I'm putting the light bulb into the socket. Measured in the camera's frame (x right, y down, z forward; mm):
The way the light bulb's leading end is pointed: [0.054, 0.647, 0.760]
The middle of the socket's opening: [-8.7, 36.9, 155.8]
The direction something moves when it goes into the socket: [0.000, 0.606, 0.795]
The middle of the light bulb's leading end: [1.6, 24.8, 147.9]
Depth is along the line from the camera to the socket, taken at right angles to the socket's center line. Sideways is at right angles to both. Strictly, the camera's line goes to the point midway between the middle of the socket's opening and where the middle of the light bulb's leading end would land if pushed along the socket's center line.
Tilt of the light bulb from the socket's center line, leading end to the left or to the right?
Right

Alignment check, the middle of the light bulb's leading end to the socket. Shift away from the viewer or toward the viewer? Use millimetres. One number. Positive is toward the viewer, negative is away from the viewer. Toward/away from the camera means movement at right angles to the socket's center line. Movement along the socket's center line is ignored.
4.3

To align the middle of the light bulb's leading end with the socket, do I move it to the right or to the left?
Left

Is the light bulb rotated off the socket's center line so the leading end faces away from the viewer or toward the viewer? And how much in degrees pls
Toward, 3.3 degrees
